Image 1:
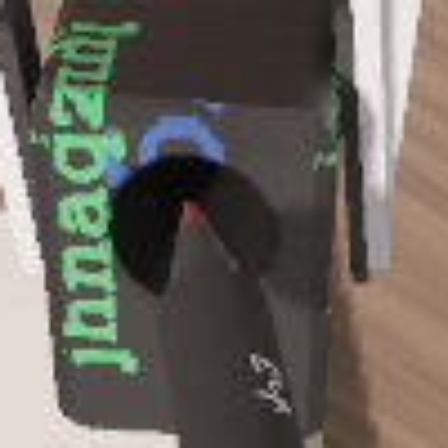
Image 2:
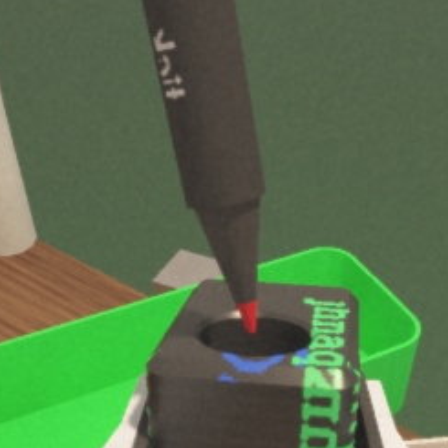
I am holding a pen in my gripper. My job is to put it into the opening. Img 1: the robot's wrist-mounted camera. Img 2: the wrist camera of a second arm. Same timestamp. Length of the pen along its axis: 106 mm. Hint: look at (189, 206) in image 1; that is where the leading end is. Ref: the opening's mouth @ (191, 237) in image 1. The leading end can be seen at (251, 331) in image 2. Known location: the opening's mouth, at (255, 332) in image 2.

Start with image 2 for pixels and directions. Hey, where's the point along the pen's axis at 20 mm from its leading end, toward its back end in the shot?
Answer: (223, 182)

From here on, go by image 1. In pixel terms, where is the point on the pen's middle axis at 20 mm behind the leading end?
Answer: (216, 330)

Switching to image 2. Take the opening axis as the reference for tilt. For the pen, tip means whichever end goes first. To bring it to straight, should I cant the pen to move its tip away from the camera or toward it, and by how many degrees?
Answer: Tip away from the camera, 2°

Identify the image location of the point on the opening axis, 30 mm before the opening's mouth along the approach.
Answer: (261, 105)

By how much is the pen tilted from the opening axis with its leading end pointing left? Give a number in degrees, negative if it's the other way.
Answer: -11

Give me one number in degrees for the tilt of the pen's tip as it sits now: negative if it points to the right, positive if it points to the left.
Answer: -11°

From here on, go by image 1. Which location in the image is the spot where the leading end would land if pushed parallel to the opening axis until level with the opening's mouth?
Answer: (191, 197)

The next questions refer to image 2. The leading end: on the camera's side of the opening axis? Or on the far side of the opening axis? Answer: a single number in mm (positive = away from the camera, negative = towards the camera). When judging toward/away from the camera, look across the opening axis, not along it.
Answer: -4.3

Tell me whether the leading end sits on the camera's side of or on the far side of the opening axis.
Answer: camera's side

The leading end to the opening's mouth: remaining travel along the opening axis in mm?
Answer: 1.7 mm

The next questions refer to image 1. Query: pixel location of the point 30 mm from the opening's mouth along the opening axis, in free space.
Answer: (161, 427)

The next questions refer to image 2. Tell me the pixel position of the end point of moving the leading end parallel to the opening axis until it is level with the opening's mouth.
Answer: (251, 343)
